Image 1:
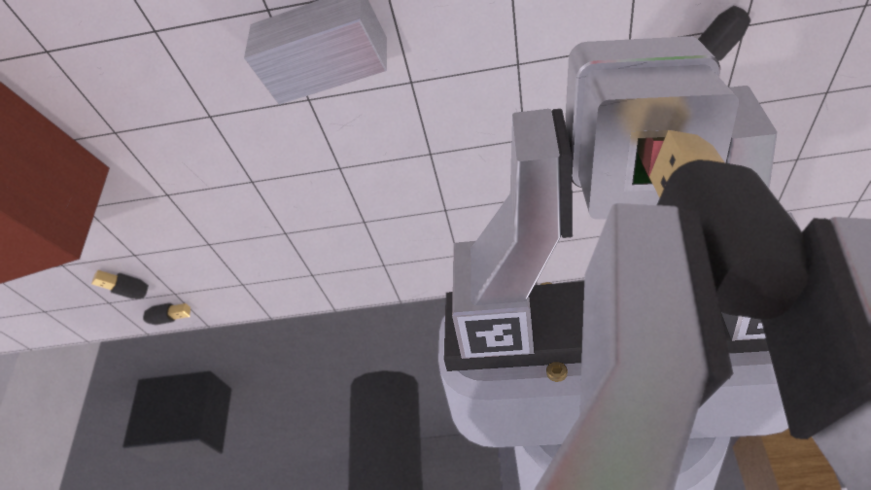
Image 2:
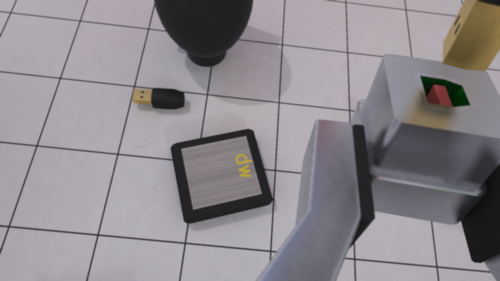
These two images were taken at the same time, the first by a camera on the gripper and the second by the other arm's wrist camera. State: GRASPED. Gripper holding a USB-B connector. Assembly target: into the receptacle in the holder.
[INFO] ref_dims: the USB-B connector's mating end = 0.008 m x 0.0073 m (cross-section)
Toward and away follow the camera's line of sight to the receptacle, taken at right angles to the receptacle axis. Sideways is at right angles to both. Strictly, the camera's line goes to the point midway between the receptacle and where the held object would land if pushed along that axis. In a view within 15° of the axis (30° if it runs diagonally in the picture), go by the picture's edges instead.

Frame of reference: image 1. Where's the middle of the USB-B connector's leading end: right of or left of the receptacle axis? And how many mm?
Right, 3.1 mm
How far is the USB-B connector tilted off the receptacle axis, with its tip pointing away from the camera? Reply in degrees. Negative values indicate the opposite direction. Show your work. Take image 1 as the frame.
Tip at [681, 157]
30 mm back along its center line: [754, 280]
If it were straight, that would be at [754, 280]
The difference has a component of 0.0 px farther from the camera
At about 6.6 px/mm, that's 0.0 / 6.6 = 0.0 mm
Its back end leans asin(0.0 / 30) = 0° that way
Answer: 0
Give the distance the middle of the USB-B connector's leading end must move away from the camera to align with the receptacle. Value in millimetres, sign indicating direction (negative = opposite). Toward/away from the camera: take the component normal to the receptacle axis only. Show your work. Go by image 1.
Image 1: tip at [681, 157], receptacle at [659, 161]
Image 2: tip at [463, 58], receptacle at [444, 92]
Let g be the gap along the axis, d the offset away from image 1's camera, and s the offset to the right in image 1
s ≈ 3.1 mm
In image 1 it looks 1.0 mm out along the axis: 0.53 g + 0.85 d - 0.02 s = 1.0
In image 2 it looks 6.6 mm out along the axis: 0.86 g - 0.26 d + 0.44 s = 6.6
Solving: g = 5.4 mm, d = -2.1 mm
Answer: 2.1
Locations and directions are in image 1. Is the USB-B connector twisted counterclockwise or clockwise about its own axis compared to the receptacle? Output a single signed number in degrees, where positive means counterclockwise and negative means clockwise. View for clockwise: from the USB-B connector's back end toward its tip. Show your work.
Across its tip, its midline runs from [671, 179] to [691, 133]
Matched to the receptacle, that would run from [677, 180] to [685, 132]
So it's rolled about 13° clockwise
Answer: -13
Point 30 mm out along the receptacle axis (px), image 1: [719, 275]
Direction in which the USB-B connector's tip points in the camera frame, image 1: [0.04, -0.58, 0.82]
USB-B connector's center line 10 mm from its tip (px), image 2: [493, 5]
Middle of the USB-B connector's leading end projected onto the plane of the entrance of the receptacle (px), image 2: [449, 82]
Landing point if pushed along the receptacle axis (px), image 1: [672, 141]
